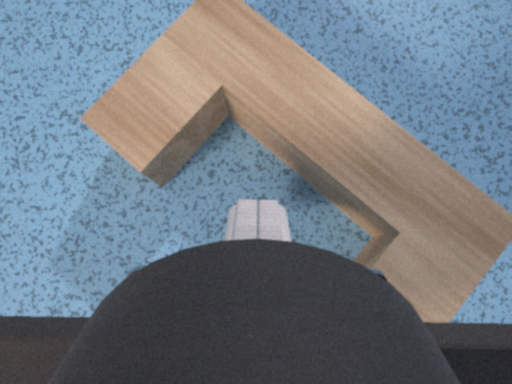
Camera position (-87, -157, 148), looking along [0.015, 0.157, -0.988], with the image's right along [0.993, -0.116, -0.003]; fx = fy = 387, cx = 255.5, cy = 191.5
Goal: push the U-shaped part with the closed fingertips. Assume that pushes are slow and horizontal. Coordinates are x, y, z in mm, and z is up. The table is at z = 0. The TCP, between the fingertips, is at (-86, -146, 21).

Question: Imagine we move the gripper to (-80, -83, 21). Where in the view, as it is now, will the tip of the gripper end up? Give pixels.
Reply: (254, 41)

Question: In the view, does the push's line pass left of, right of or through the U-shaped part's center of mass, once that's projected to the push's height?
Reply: Left of it

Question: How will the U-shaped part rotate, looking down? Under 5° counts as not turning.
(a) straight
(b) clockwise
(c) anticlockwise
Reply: b
